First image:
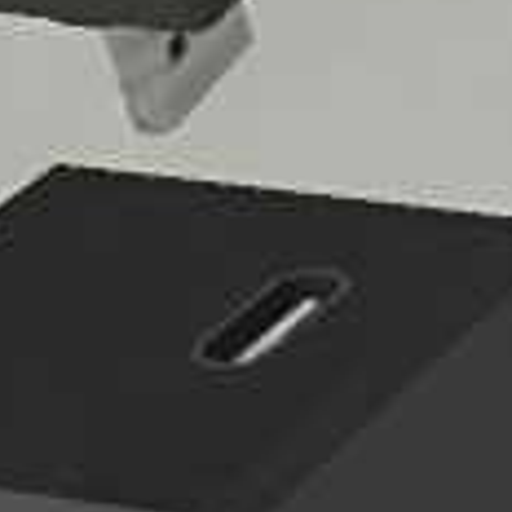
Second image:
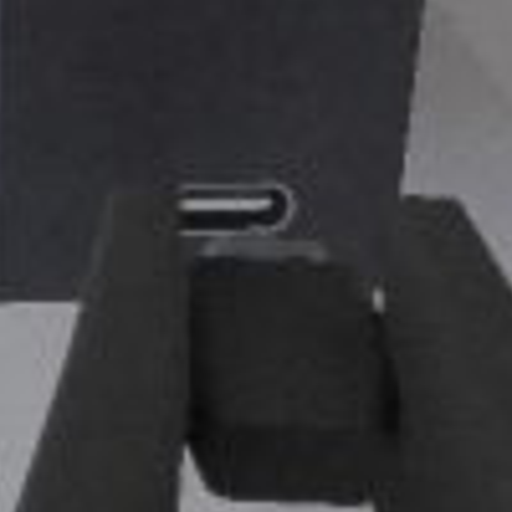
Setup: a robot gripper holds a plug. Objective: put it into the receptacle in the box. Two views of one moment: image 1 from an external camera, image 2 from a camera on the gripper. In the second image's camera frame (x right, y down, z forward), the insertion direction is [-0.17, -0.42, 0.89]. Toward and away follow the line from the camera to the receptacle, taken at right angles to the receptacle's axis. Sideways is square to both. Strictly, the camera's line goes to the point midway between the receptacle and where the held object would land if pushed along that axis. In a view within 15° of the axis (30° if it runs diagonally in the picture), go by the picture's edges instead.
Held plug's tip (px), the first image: [194, 84]
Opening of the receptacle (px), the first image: [272, 317]
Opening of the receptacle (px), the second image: [229, 208]
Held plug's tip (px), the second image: [264, 254]
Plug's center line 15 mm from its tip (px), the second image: [279, 355]
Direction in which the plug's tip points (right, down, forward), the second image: [0.01, -0.42, 0.91]
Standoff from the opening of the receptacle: 11.5 mm
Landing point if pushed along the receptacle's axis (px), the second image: [226, 189]
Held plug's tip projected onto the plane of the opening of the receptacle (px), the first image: [239, 317]
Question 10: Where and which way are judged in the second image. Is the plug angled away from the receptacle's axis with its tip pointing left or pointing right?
Right
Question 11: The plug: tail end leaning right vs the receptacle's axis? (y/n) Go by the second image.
No
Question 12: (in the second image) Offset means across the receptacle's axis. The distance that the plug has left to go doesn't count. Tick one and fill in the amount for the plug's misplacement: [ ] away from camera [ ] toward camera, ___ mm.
Toward camera, 1.5 mm
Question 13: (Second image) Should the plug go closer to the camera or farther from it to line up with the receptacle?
Farther
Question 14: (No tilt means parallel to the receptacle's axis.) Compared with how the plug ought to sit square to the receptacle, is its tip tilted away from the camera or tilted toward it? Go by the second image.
Away from the camera
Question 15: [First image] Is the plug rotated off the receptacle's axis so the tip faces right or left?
Right
